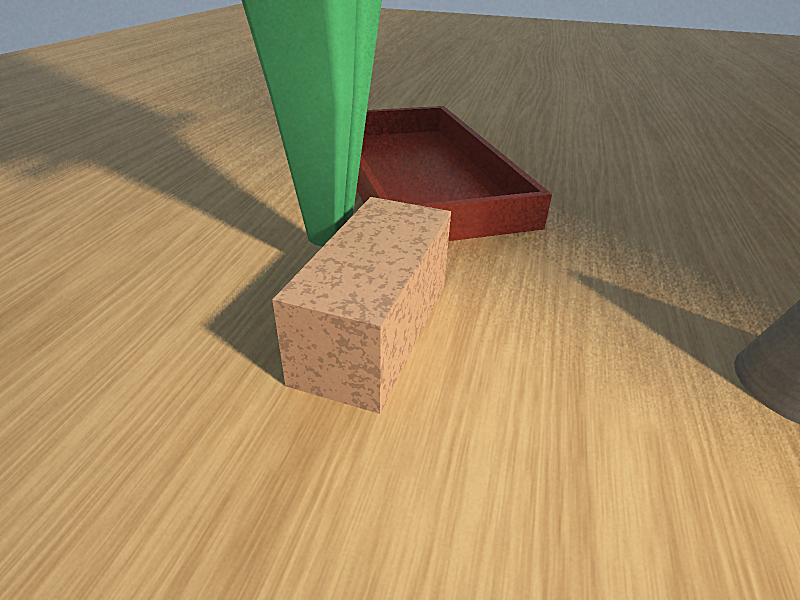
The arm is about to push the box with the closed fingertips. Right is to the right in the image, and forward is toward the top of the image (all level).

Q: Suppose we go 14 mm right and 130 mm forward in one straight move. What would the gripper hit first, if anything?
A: The tray
